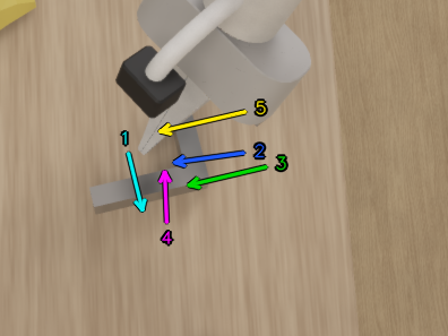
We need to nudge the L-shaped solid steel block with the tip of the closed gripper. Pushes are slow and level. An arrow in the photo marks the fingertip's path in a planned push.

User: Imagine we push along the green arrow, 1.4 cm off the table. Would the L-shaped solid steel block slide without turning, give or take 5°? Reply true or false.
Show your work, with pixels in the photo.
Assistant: The push goes from [265, 167] to [189, 185].
In the photo, it goes mostly left.
The center of mass is at [163, 164].
The push's line passes below the center of mass.
Pushing left, below the center of mass, turns it clockwise.
Answer: false
